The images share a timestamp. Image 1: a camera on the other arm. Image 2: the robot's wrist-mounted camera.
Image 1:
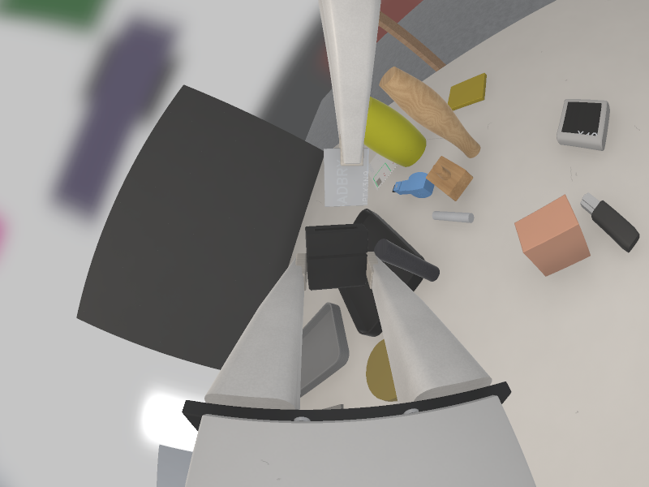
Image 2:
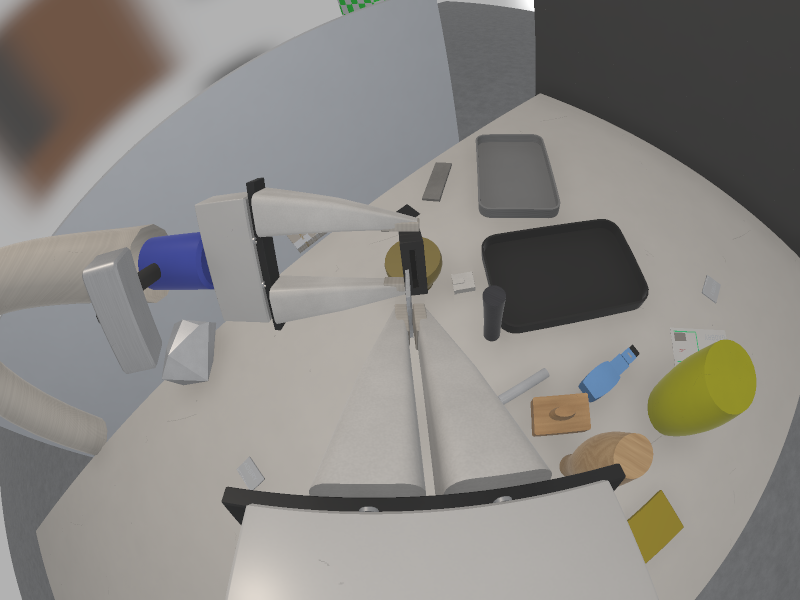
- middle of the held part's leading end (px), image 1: x=346, y=205
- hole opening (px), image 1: x=336, y=228
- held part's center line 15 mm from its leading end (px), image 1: x=346, y=179
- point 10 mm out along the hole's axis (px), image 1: x=336, y=212
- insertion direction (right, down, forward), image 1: [0.02, 0.92, 0.39]
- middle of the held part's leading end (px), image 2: x=408, y=288
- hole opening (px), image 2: x=414, y=269
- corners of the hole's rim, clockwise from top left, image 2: x=409, y=250, x=415, y=249, x=419, y=287, x=413, y=288
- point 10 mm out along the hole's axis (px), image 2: x=415, y=276
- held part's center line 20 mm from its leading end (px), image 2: x=409, y=306
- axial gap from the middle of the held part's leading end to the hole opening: 15 mm
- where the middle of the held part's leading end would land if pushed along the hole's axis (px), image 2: x=407, y=277
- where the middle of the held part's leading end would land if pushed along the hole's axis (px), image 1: x=345, y=230
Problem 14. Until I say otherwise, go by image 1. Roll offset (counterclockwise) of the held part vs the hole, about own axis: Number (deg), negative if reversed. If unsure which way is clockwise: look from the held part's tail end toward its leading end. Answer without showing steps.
-1.4
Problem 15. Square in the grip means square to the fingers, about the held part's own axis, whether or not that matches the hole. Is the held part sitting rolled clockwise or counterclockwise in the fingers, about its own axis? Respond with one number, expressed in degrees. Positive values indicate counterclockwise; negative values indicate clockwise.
5.1
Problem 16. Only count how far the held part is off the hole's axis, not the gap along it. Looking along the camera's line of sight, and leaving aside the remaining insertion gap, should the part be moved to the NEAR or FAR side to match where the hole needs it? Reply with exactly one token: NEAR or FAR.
FAR
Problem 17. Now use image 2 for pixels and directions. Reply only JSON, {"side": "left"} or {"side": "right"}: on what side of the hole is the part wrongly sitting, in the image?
{"side": "left"}
